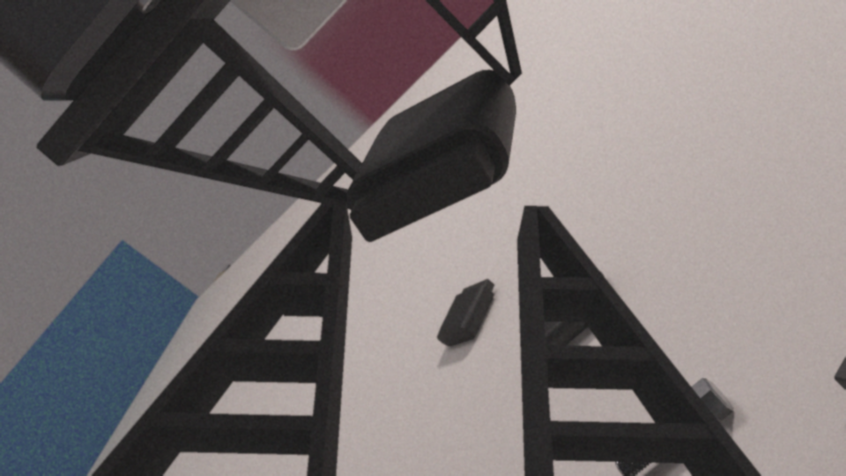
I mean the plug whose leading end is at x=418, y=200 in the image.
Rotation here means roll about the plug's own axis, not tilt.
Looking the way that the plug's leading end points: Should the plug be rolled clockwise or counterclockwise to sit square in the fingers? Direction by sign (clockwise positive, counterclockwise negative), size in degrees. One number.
+15
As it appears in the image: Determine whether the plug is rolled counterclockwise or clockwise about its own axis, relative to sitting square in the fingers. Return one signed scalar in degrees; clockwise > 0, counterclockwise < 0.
+15
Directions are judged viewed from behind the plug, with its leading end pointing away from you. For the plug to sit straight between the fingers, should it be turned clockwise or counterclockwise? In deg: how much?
clockwise, 15°
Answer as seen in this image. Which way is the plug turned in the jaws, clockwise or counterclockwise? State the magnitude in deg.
clockwise, 15°
